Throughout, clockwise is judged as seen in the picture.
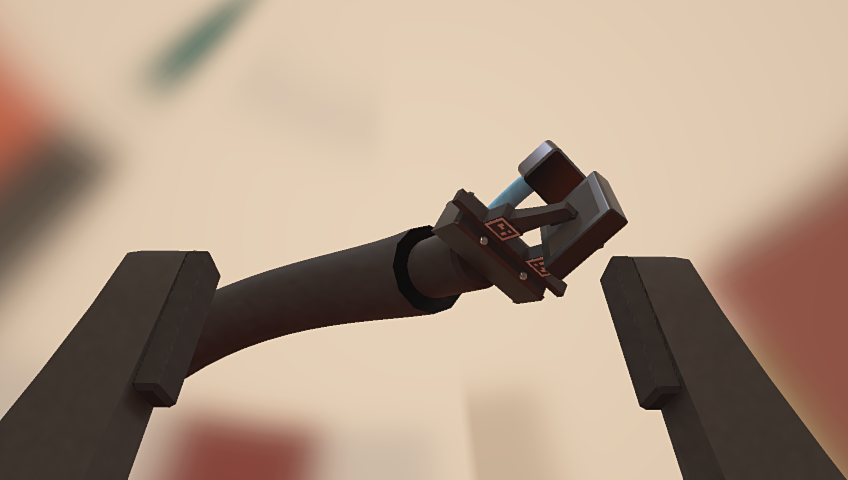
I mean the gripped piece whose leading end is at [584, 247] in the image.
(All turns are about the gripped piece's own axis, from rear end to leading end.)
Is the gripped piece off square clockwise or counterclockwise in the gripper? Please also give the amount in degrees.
Counterclockwise, 7.0°
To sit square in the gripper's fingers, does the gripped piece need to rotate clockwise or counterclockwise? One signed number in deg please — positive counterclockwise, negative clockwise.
-7.0
